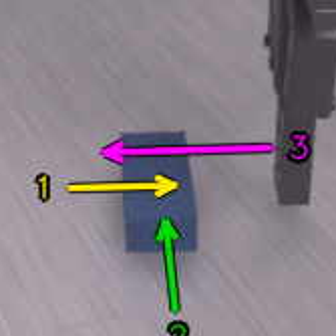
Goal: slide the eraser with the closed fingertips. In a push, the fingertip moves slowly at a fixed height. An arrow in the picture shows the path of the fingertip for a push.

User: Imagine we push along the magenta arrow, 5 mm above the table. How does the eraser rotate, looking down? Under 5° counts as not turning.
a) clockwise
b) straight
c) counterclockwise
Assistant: c
